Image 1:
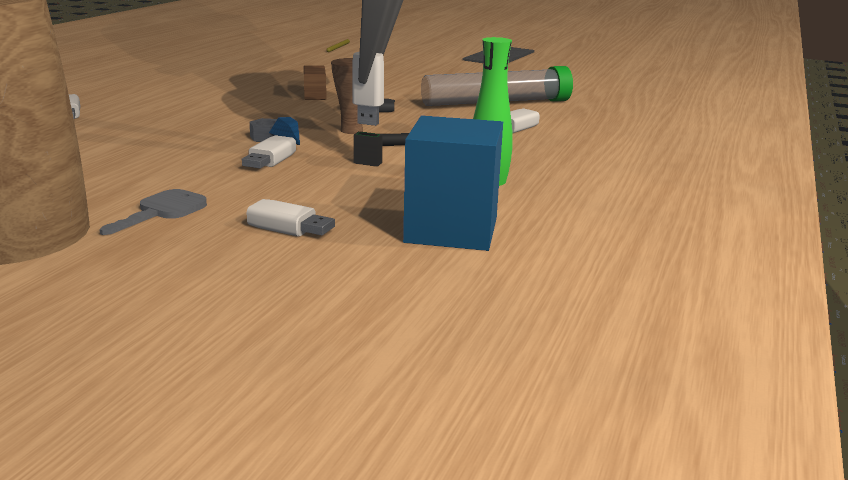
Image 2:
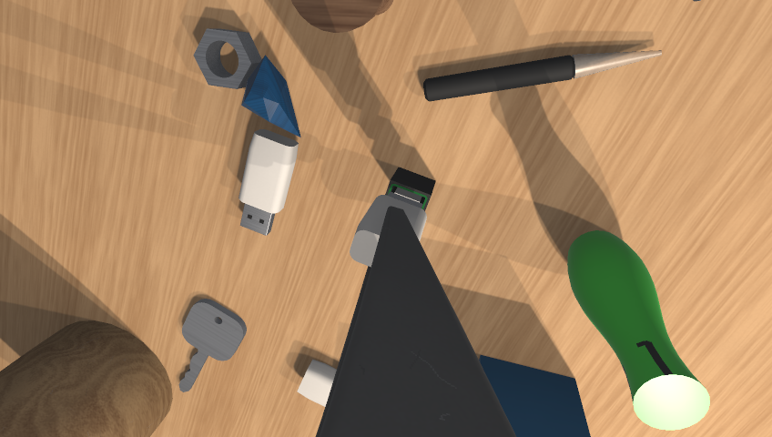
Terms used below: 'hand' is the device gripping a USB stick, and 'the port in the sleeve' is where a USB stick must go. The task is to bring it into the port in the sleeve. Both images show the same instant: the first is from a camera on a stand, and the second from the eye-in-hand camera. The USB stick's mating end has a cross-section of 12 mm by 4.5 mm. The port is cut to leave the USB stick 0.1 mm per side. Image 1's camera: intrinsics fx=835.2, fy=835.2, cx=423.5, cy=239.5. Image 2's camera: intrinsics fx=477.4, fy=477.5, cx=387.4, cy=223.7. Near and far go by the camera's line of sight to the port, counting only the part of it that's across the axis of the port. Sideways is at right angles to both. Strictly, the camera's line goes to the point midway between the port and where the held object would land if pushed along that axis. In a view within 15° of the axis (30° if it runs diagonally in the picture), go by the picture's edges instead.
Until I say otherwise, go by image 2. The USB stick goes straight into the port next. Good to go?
Yes. It's lined up and straight, so push it straight in.
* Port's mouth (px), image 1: (368, 134)
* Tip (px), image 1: (368, 123)
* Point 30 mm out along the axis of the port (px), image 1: (368, 84)
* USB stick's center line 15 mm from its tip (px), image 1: (368, 98)
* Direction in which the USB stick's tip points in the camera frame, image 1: [-0.03, 0.92, 0.40]
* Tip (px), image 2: (404, 203)
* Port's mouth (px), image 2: (407, 197)
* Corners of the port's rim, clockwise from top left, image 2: (393, 185), (425, 197), (421, 209), (388, 197)
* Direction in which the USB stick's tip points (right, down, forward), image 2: [0.18, -0.36, 0.91]
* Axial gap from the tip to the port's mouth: 6.4 mm
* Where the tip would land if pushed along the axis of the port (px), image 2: (407, 197)
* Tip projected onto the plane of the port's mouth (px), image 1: (368, 134)
